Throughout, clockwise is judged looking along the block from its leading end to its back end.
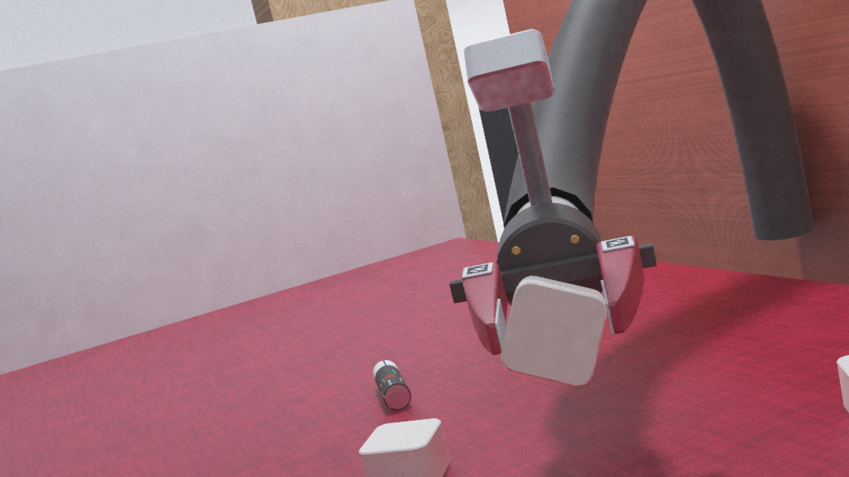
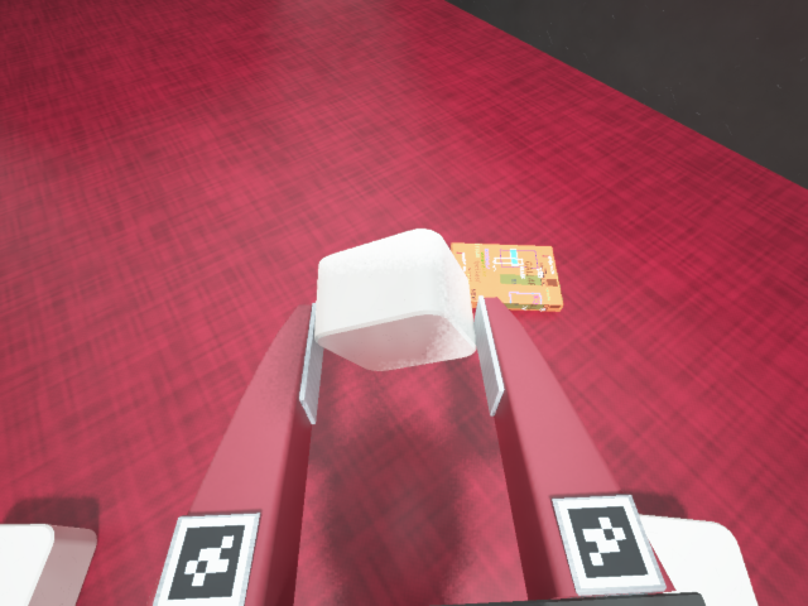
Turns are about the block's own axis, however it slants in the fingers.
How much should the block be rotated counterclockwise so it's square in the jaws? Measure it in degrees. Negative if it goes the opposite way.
24
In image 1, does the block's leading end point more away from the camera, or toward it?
Toward
